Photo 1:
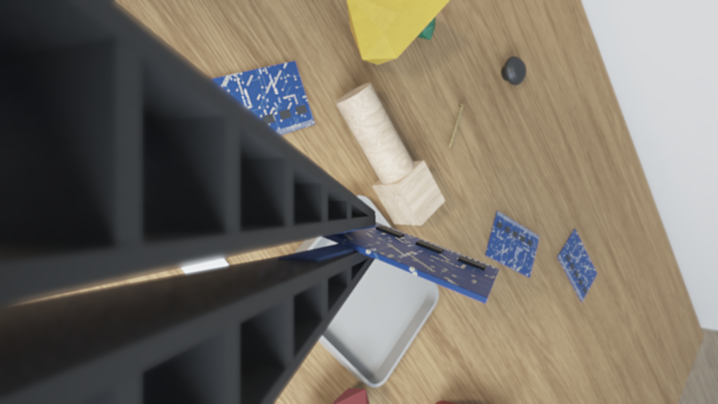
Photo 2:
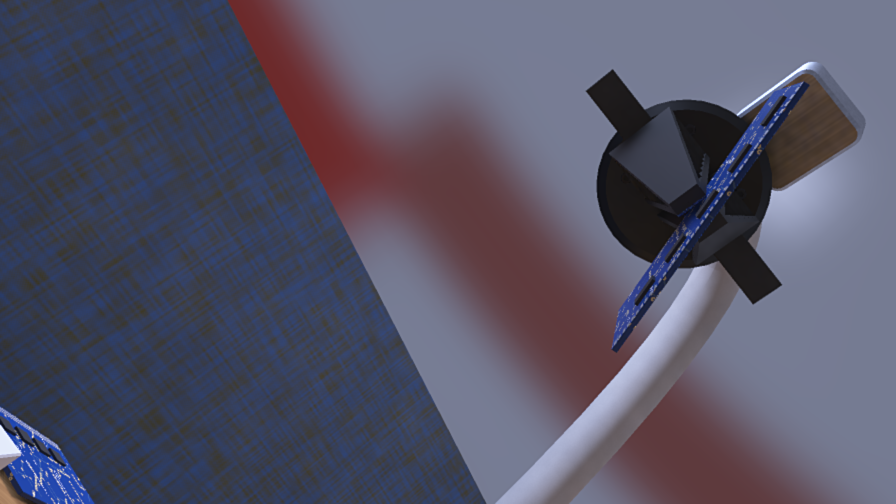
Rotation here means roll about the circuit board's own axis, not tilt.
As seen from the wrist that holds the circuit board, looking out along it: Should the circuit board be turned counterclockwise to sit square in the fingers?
yes
